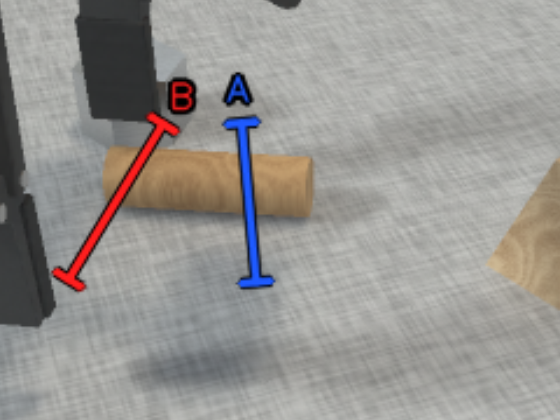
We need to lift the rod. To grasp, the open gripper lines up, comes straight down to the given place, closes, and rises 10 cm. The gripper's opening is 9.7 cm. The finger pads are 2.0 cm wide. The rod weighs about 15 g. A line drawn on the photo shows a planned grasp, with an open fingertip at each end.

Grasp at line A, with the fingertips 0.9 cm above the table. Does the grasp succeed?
Yes
